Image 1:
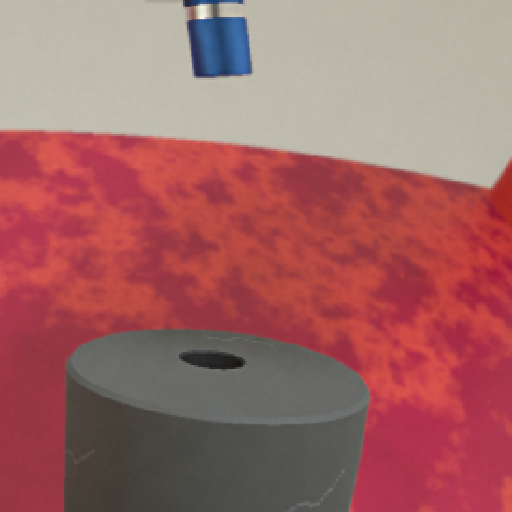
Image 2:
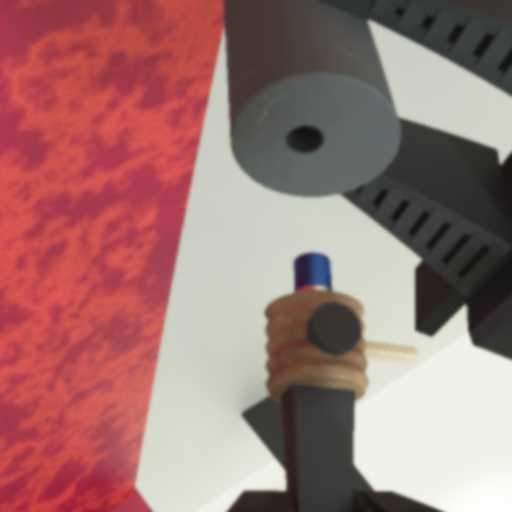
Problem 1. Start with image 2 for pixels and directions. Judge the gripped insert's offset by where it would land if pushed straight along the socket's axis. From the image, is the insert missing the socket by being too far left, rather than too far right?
Yes
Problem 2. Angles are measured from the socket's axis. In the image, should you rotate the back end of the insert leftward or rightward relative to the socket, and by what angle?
Rightward, 3°
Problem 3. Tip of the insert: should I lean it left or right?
Left.
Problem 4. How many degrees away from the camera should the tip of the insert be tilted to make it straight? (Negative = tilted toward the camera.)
9°
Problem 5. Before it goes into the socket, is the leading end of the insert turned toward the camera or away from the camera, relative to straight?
toward
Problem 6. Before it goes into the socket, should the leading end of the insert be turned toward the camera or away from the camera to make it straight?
away
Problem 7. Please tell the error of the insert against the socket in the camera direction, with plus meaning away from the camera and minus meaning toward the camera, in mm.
-0.6 mm
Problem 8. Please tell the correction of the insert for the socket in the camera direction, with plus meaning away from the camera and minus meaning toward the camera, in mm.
+0.6 mm
